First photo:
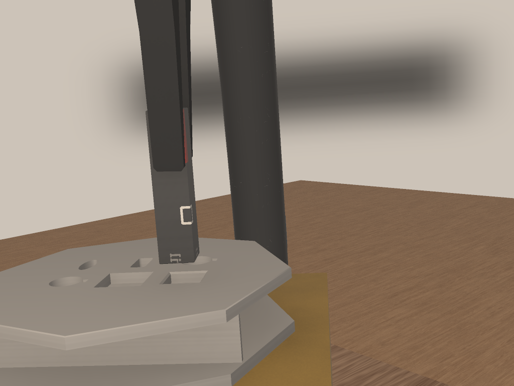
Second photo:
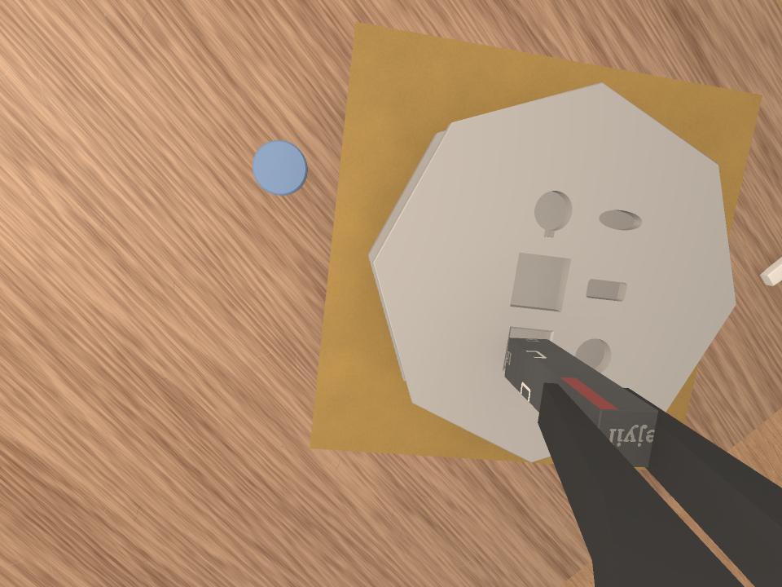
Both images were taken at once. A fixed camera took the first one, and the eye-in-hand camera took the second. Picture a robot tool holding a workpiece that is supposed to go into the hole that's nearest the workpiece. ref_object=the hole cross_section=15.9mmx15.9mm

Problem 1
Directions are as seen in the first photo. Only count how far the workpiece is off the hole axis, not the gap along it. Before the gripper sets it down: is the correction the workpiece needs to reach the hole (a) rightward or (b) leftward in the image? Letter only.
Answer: a
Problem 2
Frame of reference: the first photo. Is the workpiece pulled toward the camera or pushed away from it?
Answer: pulled
